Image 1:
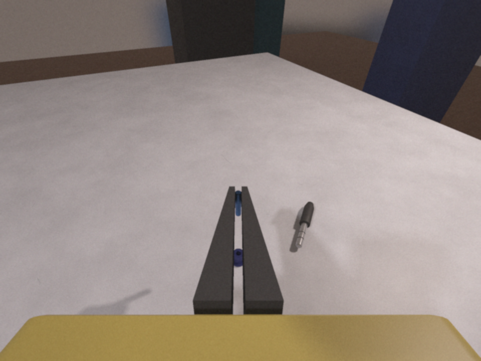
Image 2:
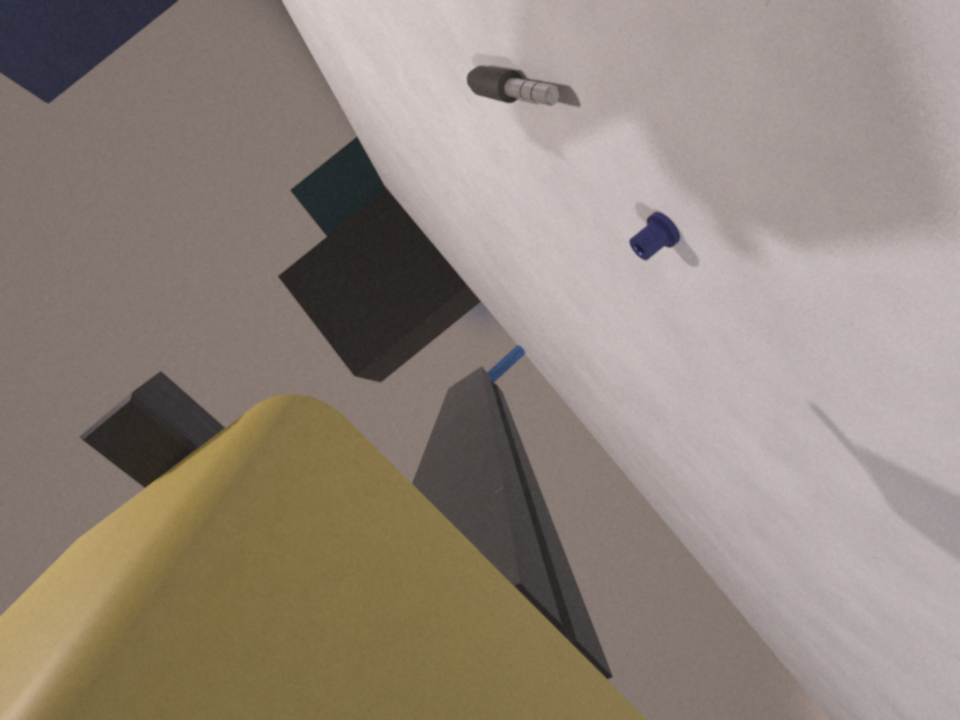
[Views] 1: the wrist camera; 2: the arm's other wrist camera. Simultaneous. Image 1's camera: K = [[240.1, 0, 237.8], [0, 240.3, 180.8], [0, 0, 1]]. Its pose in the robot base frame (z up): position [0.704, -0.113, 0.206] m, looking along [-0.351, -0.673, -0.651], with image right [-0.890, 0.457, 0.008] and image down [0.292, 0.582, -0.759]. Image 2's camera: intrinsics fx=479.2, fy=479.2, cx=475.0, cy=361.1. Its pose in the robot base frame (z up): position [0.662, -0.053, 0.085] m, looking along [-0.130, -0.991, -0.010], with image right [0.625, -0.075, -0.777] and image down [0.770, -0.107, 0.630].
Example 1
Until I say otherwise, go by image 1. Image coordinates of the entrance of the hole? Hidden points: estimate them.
(238, 253)
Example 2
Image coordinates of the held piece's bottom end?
(238, 214)
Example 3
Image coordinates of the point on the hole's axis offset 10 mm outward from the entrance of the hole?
(238, 246)
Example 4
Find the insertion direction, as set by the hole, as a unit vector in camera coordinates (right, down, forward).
[-0.01, 0.76, 0.65]
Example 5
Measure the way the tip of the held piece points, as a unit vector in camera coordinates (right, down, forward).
[0.00, 0.66, 0.75]
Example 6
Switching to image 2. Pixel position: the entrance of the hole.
(639, 249)
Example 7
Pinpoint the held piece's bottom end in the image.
(522, 348)
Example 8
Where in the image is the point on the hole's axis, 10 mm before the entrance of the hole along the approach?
(617, 266)
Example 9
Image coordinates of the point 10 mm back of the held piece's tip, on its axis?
(501, 367)
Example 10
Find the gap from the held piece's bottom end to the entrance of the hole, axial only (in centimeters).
5.51 cm
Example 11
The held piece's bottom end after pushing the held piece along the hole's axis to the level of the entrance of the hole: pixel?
(642, 250)
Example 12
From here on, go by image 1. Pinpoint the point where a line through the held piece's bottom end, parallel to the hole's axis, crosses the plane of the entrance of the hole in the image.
(237, 254)
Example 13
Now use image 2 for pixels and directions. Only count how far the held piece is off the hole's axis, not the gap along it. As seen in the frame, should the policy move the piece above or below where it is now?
Above
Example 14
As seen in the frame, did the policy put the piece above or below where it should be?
Below
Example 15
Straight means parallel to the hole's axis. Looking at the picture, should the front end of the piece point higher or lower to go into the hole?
lower
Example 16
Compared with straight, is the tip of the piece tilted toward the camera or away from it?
The tip is tilted 7° away from the camera.
